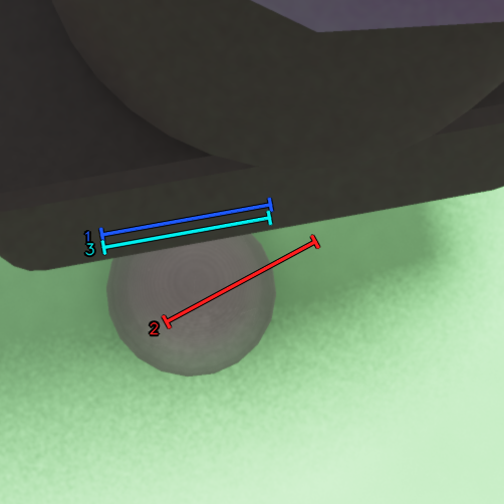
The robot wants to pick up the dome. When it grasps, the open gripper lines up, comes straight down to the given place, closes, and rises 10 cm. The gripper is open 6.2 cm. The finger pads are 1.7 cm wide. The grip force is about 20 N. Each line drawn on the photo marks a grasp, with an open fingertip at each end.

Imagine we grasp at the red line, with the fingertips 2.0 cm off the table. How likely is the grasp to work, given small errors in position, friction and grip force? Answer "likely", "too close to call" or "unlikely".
unlikely
